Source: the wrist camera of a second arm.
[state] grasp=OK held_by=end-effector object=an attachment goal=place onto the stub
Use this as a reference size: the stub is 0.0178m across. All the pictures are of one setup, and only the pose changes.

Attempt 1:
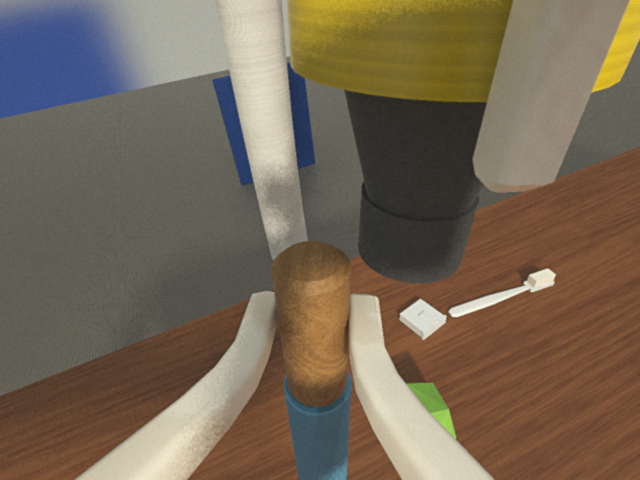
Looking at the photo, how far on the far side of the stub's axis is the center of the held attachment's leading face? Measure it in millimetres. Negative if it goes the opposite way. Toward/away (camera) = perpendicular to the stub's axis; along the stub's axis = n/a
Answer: 4.5
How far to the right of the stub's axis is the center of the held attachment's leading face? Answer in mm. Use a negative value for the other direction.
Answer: 21.2
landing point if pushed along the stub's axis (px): (408, 252)

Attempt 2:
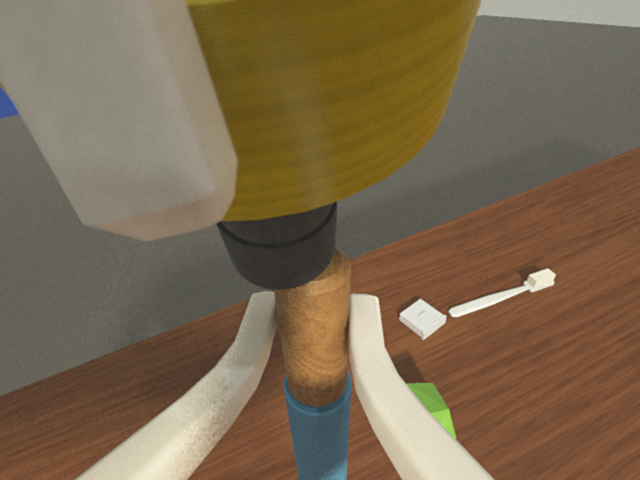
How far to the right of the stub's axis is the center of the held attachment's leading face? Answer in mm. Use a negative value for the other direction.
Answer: -5.6
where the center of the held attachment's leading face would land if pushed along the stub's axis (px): (284, 261)

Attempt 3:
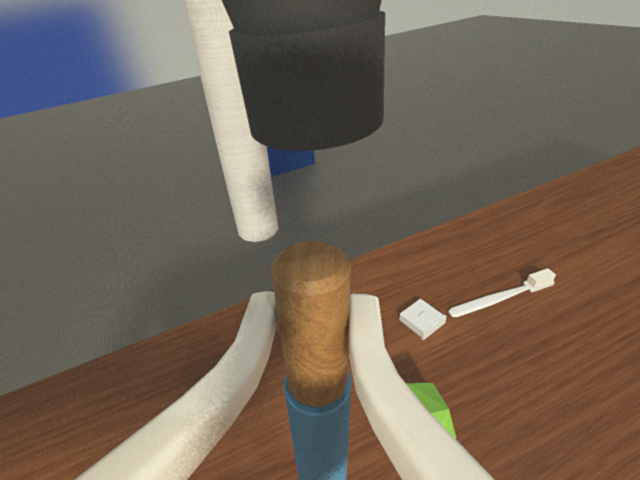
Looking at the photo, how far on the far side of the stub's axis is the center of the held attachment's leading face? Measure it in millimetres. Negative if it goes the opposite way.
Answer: 0.0
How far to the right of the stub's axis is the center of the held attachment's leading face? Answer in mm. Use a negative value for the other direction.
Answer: 2.3
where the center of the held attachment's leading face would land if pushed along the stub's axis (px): (320, 259)

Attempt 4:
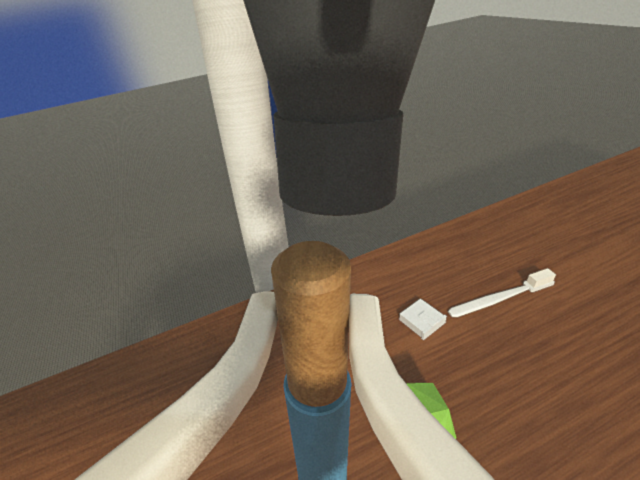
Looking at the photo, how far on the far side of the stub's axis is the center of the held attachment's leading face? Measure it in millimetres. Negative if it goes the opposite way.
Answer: 0.8
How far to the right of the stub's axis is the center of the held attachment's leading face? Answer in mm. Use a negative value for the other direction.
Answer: 5.8
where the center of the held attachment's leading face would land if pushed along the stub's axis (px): (336, 256)

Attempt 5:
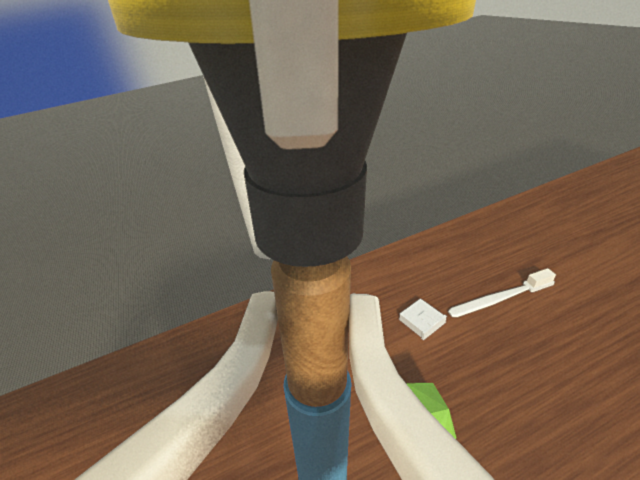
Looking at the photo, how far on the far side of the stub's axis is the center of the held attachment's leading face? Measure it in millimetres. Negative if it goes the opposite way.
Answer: 0.0
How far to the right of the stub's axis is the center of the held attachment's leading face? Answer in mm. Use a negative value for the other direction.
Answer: 0.0
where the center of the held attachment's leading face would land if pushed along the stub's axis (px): (310, 259)

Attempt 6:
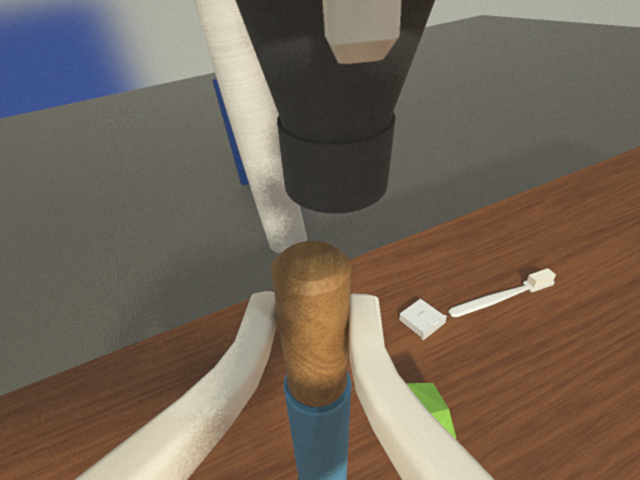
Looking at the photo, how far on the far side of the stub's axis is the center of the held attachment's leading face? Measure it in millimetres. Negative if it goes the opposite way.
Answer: 9.7
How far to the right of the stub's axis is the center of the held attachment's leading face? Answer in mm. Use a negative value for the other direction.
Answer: 5.9
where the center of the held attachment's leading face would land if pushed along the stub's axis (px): (335, 233)

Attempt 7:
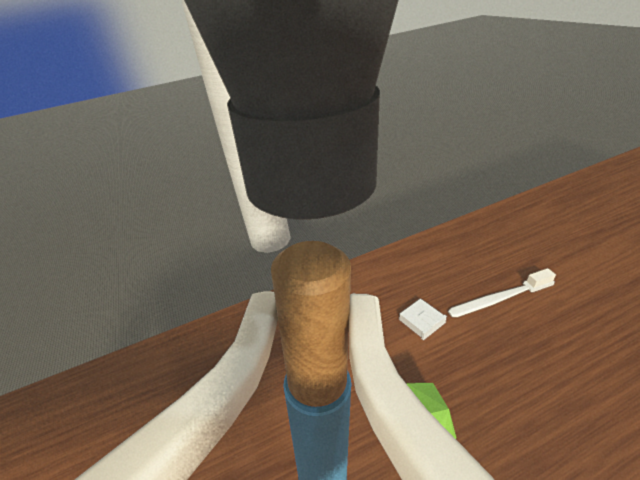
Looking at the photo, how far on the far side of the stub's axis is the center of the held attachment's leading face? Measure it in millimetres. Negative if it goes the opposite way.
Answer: -4.9
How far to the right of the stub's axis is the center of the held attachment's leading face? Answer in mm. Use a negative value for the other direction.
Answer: 0.9
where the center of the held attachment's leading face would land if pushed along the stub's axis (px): (315, 274)

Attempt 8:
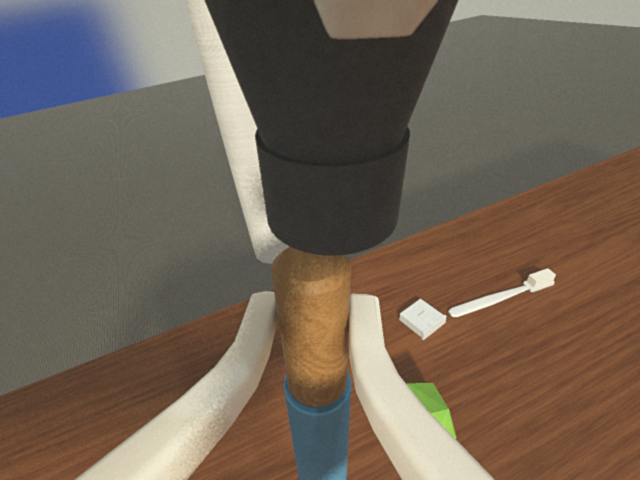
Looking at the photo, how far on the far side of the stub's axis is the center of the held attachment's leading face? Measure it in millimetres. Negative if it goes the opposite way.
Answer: -8.2
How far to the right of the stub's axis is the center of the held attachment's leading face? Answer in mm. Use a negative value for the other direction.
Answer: 4.4
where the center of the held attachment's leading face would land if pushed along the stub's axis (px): (332, 285)
